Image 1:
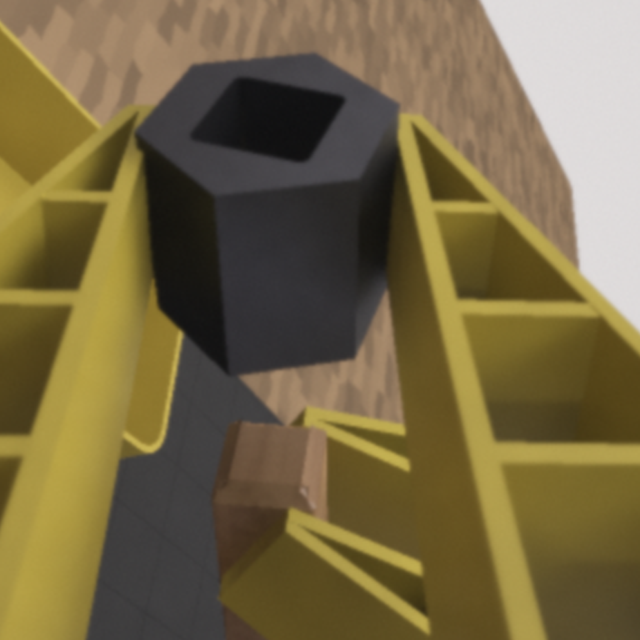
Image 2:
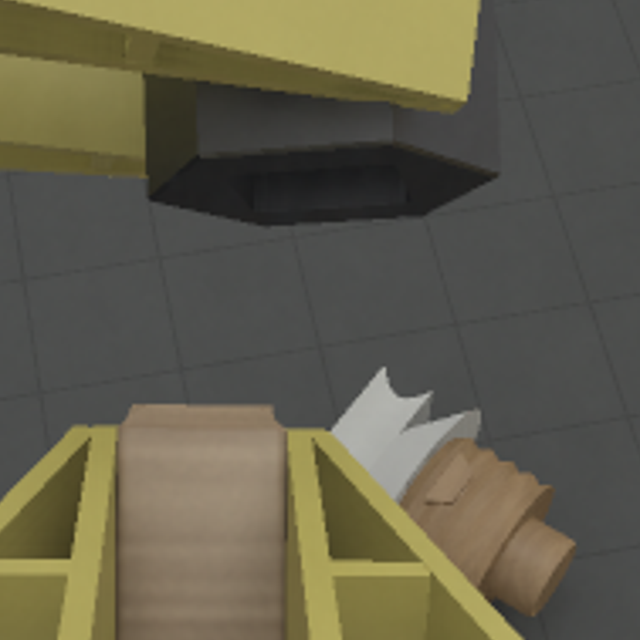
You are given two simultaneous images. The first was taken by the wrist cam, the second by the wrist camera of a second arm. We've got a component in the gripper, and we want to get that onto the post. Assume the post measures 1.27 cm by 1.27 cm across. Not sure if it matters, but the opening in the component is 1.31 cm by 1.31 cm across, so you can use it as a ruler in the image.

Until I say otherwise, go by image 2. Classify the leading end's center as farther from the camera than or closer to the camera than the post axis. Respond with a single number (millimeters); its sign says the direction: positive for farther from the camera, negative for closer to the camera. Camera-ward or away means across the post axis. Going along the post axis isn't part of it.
0.4
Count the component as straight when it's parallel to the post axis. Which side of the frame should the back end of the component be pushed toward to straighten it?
Right
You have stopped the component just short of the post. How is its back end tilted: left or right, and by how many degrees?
Left, 2°
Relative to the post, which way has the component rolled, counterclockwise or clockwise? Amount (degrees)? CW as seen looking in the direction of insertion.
Clockwise, 13°
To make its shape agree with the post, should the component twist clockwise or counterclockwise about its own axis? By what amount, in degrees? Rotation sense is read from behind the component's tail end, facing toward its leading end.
Counterclockwise, 13°
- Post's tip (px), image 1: (270, 453)
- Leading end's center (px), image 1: (276, 295)
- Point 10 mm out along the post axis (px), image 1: (267, 396)
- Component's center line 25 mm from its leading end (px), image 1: (269, 122)
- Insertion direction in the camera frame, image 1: [-0.01, 0.82, 0.57]
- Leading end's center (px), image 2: (321, 190)
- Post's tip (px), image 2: (202, 411)
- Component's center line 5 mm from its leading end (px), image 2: (319, 126)
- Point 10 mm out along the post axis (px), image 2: (203, 284)
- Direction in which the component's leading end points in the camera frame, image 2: [0.04, 1.00, 0.00]
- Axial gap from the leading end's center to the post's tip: 17.6 mm
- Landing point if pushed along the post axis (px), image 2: (320, 413)
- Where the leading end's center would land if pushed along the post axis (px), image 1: (280, 398)
